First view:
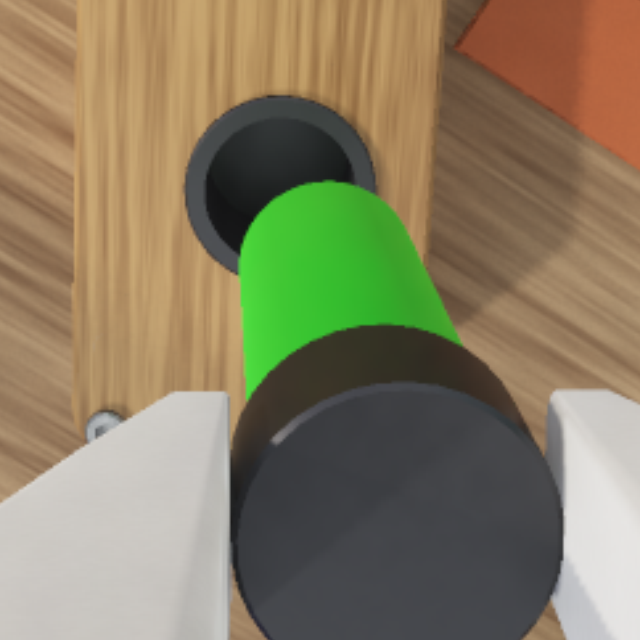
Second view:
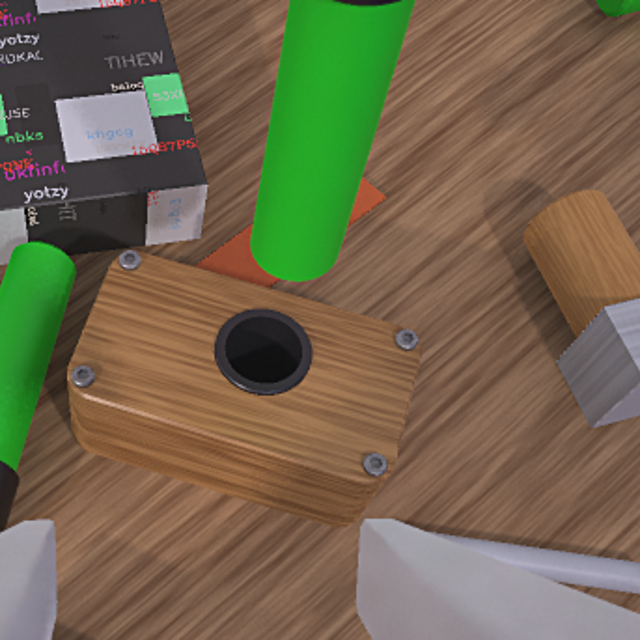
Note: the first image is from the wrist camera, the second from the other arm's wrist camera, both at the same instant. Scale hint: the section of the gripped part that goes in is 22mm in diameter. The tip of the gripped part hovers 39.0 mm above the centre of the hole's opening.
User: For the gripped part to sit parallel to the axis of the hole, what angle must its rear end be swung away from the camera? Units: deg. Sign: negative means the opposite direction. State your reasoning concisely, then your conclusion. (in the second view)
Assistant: Leading end at [293, 250]
50 mm back along its center line: [331, 86]
If it were straight, that would be at [340, 91]
The difference has a component of 3.0 px further from the camera
At about 3.78 px/mm, that's 3.0 / 3.78 = 0.8 mm
Its rear end leans asin(0.8 / 50) = 1° that way, so its leading end points nearer to the camera
Answer: -1
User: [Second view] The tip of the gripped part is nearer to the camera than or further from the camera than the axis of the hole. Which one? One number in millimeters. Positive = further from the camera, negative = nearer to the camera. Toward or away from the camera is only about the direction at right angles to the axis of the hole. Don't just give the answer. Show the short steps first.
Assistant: The second view: leading end at [293, 250], hole at [263, 349]
The first view: leading end at [325, 264], hole at [280, 193]
Let g be the gap along the axis, d the offset away from the second view's camera, and s the offset to the right in the second view
s ≈ 0.2 mm
In the second view it looks 25.3 mm out along the axis: 0.54 g + 0.84 d = 25.3
In the first view it looks 5.0 mm across the axis (right is positive): 0.99 d - 0.1 s = 5.0
Solving: g = 39.0 mm, d = 5.1 mm
Answer: 5.1
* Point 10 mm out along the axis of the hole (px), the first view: [281, 209]
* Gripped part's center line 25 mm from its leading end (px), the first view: [338, 314]
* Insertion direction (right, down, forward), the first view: [0.00, -0.31, 0.95]
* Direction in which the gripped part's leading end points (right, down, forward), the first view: [-0.01, -0.27, 0.96]
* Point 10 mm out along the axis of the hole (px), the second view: [269, 330]
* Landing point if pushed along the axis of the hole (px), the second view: [268, 335]
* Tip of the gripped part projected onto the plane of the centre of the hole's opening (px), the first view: [314, 194]
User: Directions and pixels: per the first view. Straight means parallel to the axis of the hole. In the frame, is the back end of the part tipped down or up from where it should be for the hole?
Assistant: up
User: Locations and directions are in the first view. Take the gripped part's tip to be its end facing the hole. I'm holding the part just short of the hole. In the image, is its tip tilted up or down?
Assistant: Down
